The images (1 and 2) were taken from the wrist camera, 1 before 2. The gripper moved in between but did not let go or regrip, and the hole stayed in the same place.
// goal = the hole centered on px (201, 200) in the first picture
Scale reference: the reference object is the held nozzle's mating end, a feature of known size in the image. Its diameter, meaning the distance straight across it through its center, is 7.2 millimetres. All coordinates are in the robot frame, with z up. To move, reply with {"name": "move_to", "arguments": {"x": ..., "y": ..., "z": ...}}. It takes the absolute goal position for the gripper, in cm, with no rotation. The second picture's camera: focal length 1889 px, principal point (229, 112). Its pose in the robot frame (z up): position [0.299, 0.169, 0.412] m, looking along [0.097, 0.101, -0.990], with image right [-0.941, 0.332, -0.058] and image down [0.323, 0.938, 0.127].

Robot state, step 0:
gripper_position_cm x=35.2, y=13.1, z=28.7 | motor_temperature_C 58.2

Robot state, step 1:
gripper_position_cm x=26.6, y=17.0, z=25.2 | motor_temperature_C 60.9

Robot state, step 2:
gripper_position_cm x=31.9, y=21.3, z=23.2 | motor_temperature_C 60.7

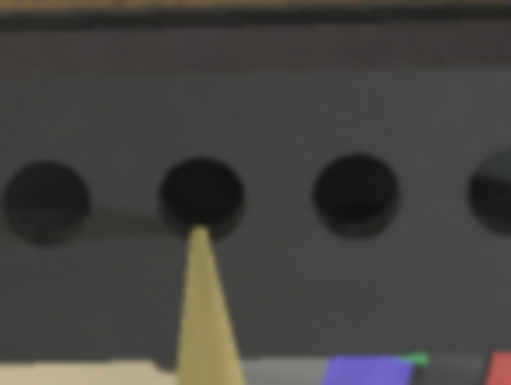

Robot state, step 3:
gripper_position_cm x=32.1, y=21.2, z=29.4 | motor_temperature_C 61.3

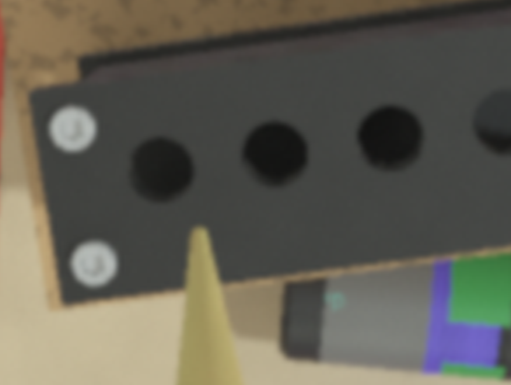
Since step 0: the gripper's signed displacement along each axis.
x=-3.1, y=8.1, z=0.7

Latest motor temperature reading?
61.3 C

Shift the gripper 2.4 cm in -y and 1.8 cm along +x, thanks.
{"name": "move_to", "arguments": {"x": 33.9, "y": 18.8, "z": 29.4}}
